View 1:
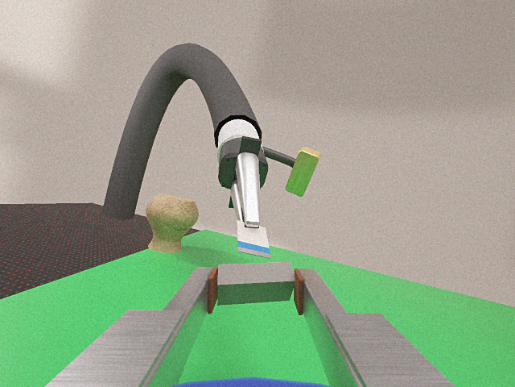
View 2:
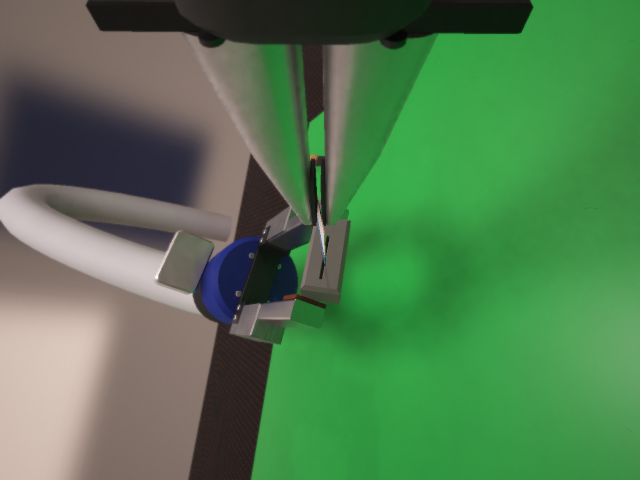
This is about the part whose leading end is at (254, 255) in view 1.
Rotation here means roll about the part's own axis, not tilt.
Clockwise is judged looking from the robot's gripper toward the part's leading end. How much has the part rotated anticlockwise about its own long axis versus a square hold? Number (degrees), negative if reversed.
10.9
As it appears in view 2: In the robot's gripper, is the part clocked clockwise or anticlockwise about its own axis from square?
Anticlockwise
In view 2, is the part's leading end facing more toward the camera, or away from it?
Away
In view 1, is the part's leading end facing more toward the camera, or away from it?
Toward
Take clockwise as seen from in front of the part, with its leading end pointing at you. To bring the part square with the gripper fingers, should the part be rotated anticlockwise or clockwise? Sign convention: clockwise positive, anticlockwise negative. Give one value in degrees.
-10.9
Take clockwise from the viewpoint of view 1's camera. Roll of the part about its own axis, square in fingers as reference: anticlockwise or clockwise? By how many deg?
Clockwise, 10.9°
